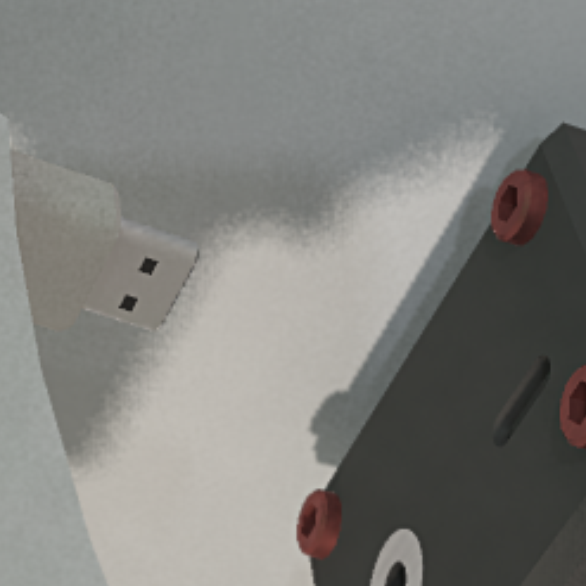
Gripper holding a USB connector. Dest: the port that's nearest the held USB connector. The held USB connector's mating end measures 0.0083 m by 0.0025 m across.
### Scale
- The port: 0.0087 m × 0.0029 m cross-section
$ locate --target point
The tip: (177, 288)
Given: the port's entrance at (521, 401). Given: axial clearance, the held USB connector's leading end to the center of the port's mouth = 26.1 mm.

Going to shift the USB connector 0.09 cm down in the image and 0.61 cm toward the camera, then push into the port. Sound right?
Not yet. Turn the USB connector 4 degrees clockwise, as seen from its tail end. Then make that move, and slide it straight in.
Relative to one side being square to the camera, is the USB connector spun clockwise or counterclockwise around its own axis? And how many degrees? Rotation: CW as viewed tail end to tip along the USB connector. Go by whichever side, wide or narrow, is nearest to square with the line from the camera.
Clockwise, 32 degrees
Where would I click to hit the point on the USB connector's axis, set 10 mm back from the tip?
(55, 247)
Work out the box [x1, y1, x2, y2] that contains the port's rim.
[492, 354, 550, 447]
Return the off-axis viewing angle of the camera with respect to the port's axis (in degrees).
62 degrees
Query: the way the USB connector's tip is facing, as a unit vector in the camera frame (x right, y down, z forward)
[0.93, 0.33, 0.18]
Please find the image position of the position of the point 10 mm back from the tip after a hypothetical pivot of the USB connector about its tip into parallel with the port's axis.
(53, 251)
